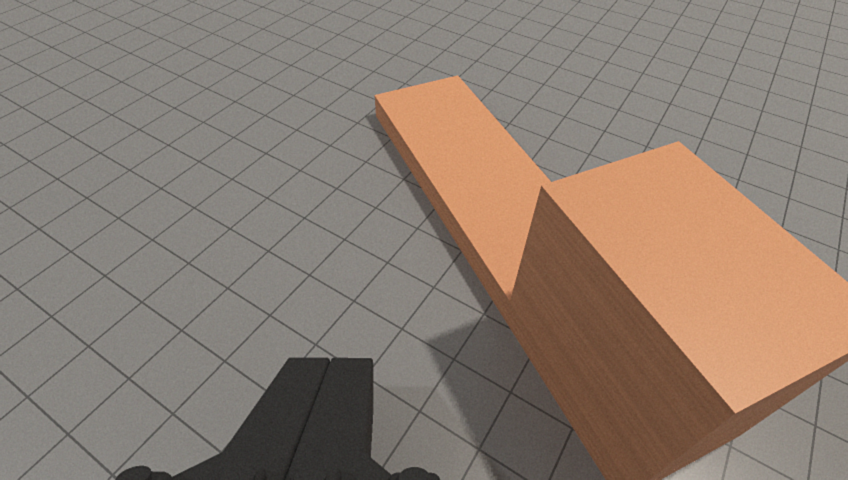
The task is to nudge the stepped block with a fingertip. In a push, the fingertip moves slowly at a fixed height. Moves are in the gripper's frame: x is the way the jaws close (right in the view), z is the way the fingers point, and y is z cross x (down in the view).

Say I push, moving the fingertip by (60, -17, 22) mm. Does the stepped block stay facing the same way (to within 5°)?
Yes
